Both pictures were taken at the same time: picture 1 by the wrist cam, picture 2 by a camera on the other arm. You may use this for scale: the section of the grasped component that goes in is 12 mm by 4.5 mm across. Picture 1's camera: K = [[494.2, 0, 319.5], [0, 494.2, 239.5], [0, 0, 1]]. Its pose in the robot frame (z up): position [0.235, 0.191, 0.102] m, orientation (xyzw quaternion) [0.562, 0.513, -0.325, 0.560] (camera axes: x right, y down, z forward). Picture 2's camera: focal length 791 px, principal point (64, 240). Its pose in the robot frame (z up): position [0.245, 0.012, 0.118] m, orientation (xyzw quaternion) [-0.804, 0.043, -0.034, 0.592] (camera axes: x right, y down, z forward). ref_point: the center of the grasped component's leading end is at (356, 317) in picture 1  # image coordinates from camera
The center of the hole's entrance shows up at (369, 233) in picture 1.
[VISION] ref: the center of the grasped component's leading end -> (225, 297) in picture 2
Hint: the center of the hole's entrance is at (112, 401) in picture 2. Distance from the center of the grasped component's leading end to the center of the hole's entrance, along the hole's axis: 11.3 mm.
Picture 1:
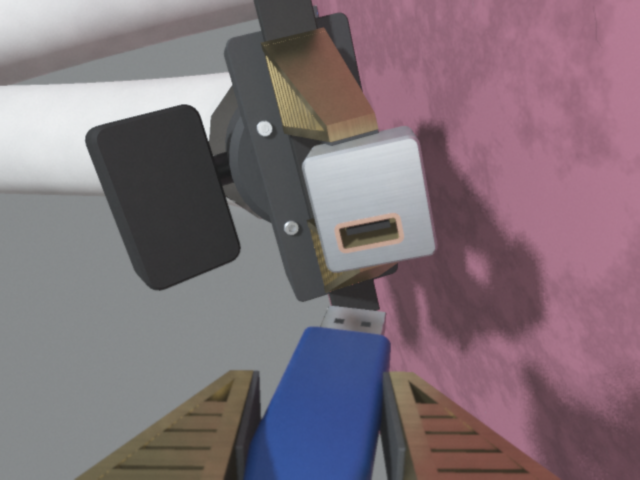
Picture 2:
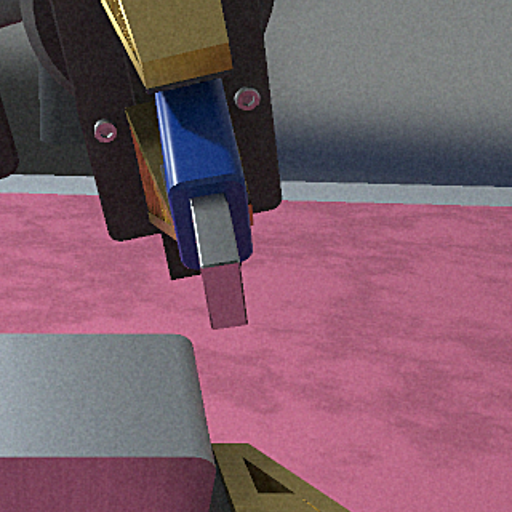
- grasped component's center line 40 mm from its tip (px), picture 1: (309, 470)
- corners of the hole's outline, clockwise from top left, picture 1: (338, 228), (395, 216), (399, 238), (343, 249)
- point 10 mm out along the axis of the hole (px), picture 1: (369, 249)
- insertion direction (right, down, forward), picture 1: [0.09, -0.34, 0.94]
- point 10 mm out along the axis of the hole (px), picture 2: (108, 338)
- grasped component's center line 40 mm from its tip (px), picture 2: (189, 100)
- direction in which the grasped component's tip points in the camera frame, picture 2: [-0.01, 0.71, -0.71]
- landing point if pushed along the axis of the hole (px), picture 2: (242, 367)
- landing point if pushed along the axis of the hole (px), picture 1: (357, 293)
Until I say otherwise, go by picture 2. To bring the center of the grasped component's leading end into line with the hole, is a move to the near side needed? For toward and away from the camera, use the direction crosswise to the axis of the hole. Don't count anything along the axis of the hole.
no
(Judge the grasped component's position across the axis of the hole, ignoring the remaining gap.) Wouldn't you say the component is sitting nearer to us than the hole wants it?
Yes
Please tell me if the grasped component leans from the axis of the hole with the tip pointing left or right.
left
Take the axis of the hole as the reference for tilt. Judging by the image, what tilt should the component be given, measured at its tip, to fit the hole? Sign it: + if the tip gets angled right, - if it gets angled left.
2°
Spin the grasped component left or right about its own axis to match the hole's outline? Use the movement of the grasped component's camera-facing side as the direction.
right
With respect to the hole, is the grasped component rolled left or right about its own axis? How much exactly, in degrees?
left, 14°
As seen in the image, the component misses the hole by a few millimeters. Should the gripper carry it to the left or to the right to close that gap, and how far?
To the left, 14.5 mm
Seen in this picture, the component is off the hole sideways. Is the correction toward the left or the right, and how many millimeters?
Toward the left, 14.5 mm
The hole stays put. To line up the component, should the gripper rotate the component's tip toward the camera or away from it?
Rotate the tip 8° toward the camera.
